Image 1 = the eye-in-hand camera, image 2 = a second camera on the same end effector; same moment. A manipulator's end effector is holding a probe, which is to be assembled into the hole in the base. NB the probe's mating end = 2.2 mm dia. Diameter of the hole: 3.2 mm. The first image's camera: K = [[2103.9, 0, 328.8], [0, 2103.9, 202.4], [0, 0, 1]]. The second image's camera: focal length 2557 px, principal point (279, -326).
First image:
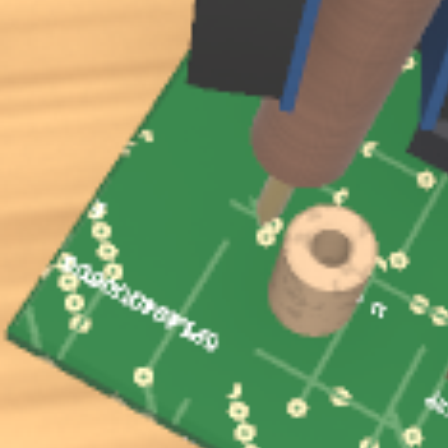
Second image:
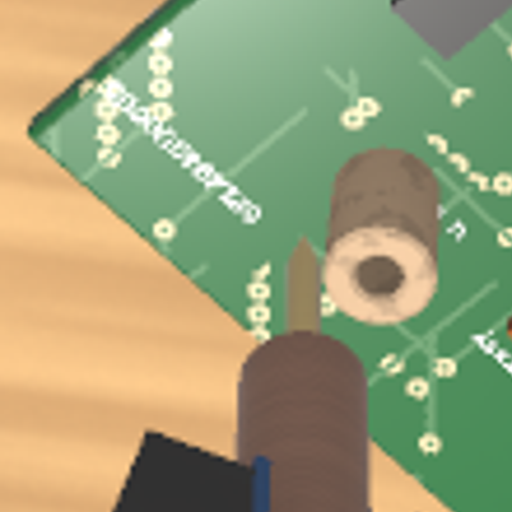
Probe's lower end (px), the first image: (261, 223)
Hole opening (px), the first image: (331, 245)
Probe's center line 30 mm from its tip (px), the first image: (348, 46)
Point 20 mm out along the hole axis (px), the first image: (375, 134)
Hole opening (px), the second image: (379, 279)
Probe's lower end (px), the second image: (303, 237)
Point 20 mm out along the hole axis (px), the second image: (364, 471)
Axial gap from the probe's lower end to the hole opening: 0.2 mm
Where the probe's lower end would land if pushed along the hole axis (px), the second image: (304, 236)
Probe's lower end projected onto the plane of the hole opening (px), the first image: (261, 224)

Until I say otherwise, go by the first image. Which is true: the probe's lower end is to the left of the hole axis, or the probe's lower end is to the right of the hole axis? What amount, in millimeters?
Left, 5.9 mm

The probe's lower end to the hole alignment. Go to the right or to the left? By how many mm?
Right, 5.9 mm

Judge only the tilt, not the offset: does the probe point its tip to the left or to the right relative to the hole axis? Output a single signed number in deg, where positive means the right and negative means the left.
-4

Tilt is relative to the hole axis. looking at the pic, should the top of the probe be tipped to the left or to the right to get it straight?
left

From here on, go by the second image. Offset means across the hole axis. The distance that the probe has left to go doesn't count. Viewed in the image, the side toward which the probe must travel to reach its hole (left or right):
Right

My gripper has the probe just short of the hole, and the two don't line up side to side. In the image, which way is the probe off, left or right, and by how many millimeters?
Left, 5.3 mm

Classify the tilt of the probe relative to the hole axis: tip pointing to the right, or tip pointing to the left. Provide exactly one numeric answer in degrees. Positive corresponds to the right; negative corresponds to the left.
-4
